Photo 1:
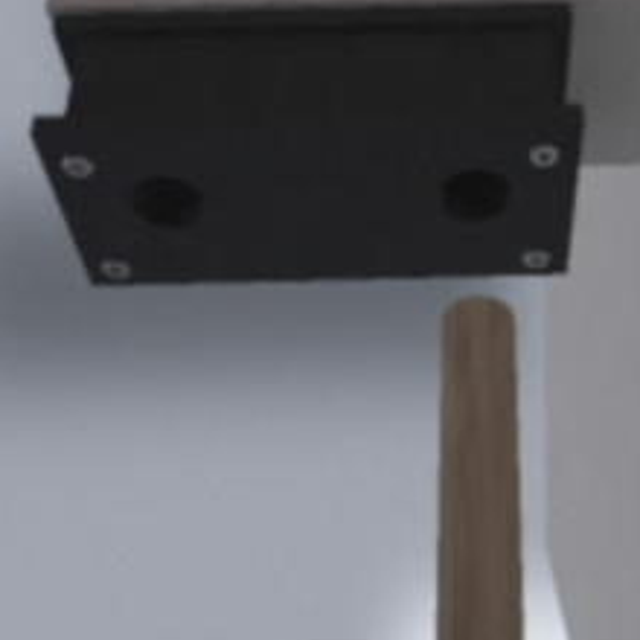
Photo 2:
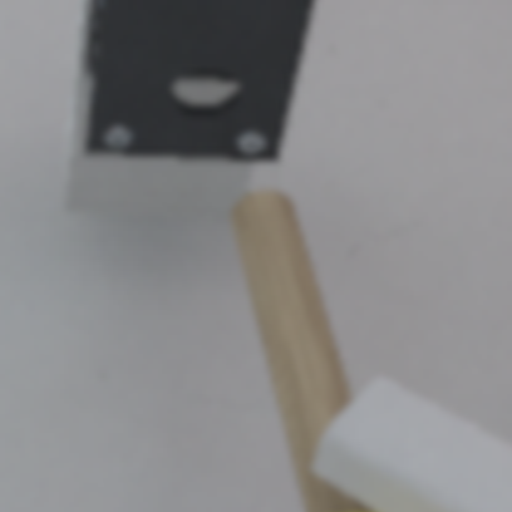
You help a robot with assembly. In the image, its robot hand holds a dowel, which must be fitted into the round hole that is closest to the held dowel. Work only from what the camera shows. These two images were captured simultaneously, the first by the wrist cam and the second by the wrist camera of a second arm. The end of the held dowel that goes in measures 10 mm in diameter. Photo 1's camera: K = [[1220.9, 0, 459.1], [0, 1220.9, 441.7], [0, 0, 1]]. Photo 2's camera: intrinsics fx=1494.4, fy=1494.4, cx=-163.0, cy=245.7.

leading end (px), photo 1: [478, 321]
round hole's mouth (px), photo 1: [475, 195]
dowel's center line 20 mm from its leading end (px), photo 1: [479, 439]
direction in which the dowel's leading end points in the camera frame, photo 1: [0.01, -0.79, 0.61]
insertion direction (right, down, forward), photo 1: [-0.03, -0.85, 0.52]
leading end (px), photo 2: [261, 212]
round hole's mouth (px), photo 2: [206, 93]
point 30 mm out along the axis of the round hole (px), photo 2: [216, 218]
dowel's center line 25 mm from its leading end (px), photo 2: [295, 330]
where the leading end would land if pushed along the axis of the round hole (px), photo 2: [248, 92]
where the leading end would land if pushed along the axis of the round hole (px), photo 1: [471, 163]

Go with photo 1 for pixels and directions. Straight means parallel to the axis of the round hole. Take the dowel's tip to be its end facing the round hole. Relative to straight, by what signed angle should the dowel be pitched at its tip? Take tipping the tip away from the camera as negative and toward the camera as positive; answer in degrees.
+6°

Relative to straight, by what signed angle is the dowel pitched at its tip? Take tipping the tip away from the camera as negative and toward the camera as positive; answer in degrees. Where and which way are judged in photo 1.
-6°

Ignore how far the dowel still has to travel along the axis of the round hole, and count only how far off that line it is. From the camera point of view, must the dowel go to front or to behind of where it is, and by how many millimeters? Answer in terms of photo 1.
To behind, 7 mm

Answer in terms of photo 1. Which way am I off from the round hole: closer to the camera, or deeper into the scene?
Closer to the camera.

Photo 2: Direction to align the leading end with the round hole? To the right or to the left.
left

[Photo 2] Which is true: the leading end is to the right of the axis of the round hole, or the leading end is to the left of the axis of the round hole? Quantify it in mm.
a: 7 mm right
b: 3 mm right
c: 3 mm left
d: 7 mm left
a
